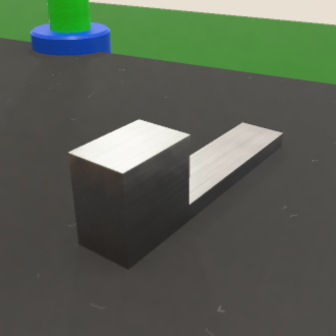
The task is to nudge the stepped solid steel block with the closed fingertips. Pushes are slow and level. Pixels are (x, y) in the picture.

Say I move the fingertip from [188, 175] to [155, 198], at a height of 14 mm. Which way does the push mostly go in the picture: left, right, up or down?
left

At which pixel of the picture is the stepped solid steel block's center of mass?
[167, 179]

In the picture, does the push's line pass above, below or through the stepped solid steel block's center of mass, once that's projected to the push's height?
Through it

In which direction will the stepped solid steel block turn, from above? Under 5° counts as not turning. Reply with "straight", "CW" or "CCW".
straight
